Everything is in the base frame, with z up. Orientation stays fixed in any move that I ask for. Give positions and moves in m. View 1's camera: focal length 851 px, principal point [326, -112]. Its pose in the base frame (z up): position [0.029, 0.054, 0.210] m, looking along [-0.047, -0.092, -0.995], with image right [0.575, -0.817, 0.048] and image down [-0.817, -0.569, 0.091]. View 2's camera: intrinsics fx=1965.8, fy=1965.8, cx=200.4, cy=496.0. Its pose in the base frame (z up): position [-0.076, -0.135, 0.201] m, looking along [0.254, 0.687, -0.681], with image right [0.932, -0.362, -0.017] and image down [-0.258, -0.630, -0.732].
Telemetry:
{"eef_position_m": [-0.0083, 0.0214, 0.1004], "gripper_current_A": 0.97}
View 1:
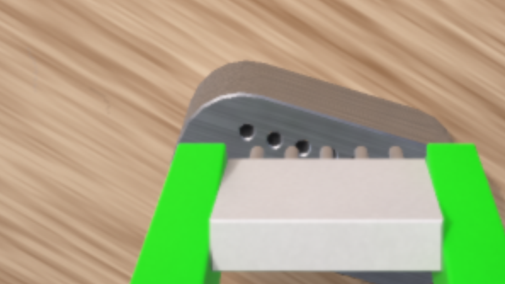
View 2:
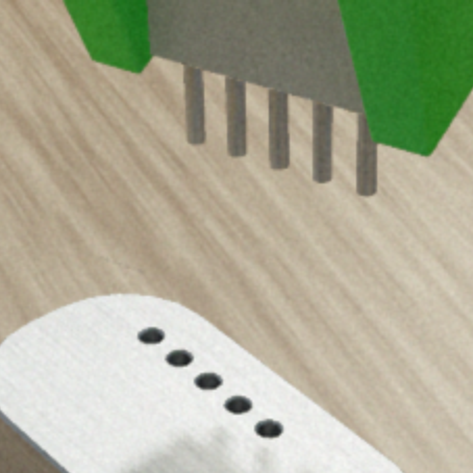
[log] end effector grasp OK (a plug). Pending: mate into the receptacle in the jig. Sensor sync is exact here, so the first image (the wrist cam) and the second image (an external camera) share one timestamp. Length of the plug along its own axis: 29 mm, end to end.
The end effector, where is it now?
[-0.0083, 0.0214, 0.1004]
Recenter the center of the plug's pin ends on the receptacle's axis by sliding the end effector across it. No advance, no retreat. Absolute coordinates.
[-0.0174, 0.0189, 0.1004]
